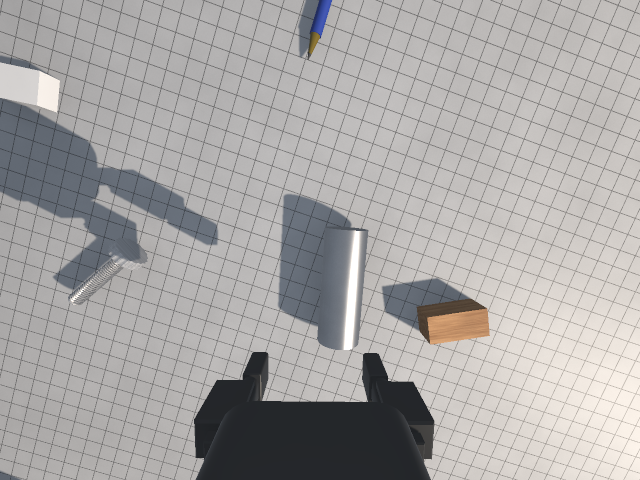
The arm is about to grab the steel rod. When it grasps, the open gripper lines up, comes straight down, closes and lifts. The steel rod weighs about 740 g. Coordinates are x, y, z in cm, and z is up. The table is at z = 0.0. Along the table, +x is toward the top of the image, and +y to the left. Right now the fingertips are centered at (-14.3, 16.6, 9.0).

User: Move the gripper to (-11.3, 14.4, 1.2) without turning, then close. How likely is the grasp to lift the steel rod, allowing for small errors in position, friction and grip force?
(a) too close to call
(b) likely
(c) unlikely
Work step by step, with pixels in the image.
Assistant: Open fingertips: (308, 281) and (374, 282)
Their height above the table: 1.2 cm
Way in: clear.
The fingers overlap it by 2.3 cm from their tips.
Width at the pads: 3.5 cm
Once gripped, the pads press on it head-on.
Weight: about 740 g
Center of mass: (342, 285), 0.1 cm horizontally from the middle of where it's gripped
The pads can hold that.
Answer: b

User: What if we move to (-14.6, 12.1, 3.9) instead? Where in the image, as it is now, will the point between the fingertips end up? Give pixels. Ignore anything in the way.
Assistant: (374, 332)

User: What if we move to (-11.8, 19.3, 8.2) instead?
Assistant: (271, 321)

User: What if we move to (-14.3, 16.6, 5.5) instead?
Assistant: (315, 338)

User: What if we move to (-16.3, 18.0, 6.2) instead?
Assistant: (295, 370)
